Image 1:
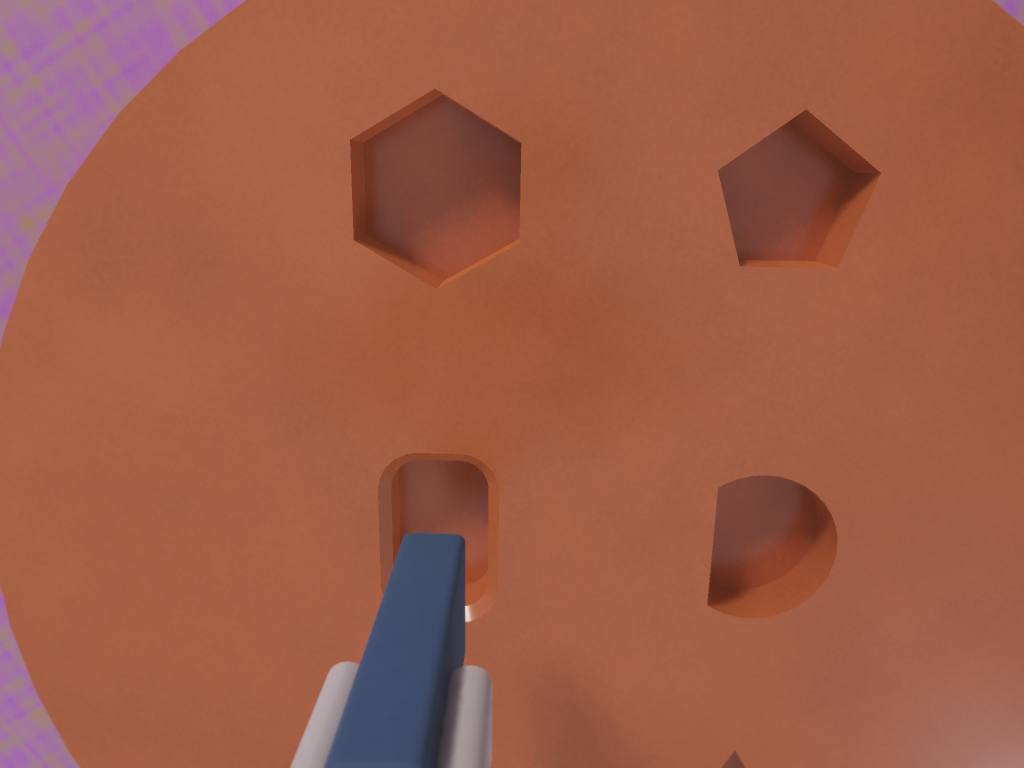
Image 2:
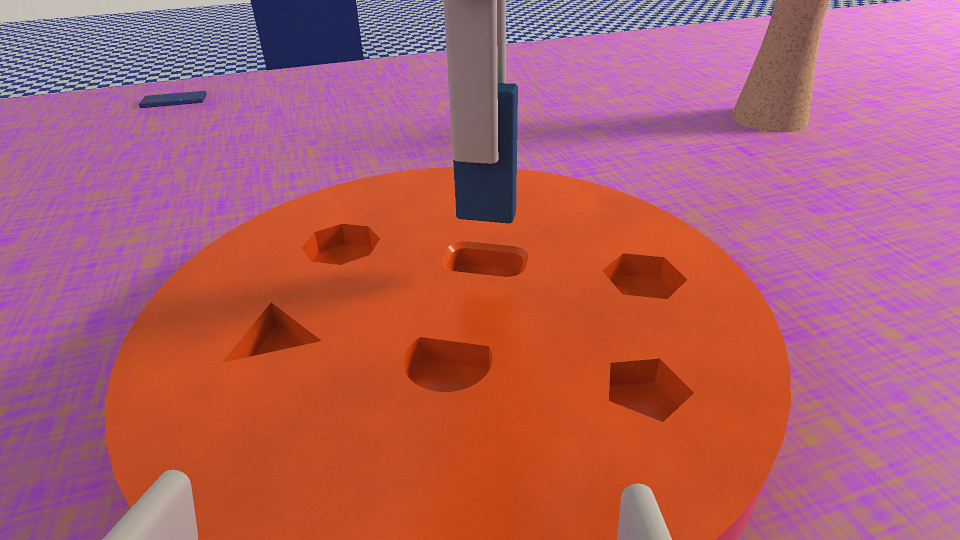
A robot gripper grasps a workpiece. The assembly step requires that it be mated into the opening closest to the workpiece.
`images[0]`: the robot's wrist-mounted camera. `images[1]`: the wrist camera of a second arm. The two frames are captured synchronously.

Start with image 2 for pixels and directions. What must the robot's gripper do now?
It's lined up and straight, so slide it straight in.
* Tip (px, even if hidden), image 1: [435, 594]
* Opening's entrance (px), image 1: [439, 540]
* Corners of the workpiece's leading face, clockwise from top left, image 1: [407, 534], [461, 536], [461, 650], [410, 649]
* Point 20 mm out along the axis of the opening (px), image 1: [423, 599]
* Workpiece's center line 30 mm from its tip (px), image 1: [404, 730]
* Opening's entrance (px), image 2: [485, 258]
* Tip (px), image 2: [486, 215]
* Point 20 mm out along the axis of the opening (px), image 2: [484, 213]
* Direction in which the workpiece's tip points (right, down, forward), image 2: [0.02, 0.81, 0.58]
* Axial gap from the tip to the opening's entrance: 20.2 mm
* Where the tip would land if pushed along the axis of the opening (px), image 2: [487, 261]
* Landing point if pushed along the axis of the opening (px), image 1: [448, 534]
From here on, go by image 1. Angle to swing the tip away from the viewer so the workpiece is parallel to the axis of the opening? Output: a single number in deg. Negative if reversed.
0.1
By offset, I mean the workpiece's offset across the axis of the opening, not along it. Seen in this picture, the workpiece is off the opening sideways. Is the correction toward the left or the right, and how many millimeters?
Toward the left, 1.5 mm
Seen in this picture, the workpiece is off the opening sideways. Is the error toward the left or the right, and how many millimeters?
Toward the right, 1.5 mm
